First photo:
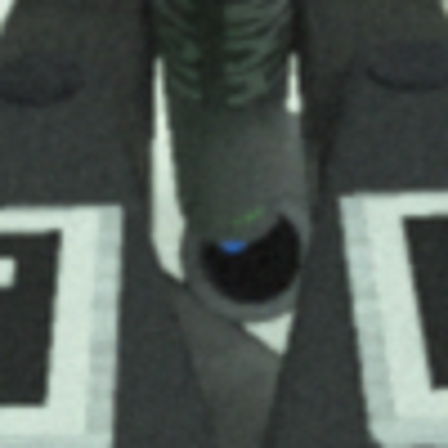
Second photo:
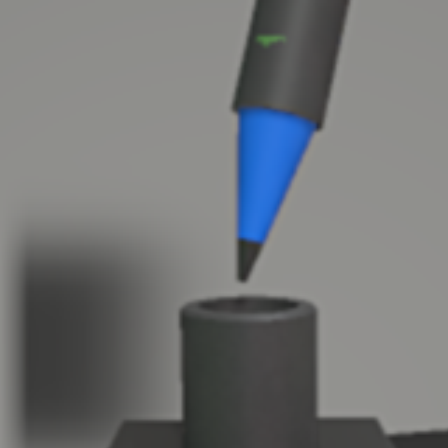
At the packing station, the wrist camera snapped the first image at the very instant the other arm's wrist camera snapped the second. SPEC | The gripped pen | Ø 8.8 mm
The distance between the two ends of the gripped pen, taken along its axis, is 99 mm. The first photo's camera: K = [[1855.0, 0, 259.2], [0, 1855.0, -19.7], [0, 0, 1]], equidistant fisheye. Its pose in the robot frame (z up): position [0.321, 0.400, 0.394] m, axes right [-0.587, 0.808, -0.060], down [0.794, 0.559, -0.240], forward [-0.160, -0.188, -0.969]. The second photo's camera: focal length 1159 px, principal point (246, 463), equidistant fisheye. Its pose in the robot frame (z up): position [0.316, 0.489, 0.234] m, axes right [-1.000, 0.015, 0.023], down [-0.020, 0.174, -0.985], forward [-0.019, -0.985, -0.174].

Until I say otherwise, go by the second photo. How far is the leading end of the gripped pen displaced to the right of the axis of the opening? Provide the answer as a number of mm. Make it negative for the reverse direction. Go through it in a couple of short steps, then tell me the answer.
Leading end at (241, 282), opening at (248, 305)
Gap along the axis ≈ 1.9 mm
Pushed straight in, it lands at (242, 302)
Its miss has a component of 6.2 px left
Scale that way ≈ 10.79 px/mm
Offset = 6.2 / 10.79 = 0.6 mm
So: -0.6

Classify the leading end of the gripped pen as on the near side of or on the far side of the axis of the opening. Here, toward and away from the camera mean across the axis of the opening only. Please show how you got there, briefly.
Leading end at (241, 282), opening at (248, 305)
Gap along the axis ≈ 1.9 mm
Pushed straight in, it lands at (242, 302)
Its miss has a component of 2.5 px to the far side
Scale that way ≈ 1.62 px/mm
Offset = 2.5 / 1.62 = 1.5 mm
So: Far side

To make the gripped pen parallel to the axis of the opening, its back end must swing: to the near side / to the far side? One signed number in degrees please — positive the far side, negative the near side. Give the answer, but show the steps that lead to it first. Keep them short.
If it were straight, the gripped pen would be seen about 82° from end-on
It's seen about 93° from end-on
Its back end leans 93 - 82 = 11° to the far side, so its leading end points to the near side
So: -11

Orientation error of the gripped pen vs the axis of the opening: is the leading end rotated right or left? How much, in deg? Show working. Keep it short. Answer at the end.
Leading end at (241, 282)
20 mm back along its center line: (286, 76)
If it were straight, that would be at (238, 67)
The difference has a component of 47.7 px right
At about 10.82 px/mm, that's 47.7 / 10.82 = 4.4 mm
Its back end leans asin(4.4 / 20) = 13° that way, so its leading end points left
So: Left, 13°

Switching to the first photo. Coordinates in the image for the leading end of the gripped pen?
(232, 248)

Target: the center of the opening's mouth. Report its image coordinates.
(250, 253)

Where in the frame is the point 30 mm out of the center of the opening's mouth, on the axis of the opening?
(253, 254)

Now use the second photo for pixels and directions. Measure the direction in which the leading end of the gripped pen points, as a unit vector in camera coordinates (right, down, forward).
[-0.21, 0.97, 0.11]

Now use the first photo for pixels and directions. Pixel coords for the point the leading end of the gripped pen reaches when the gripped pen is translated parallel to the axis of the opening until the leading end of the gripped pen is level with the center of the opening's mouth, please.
(232, 248)
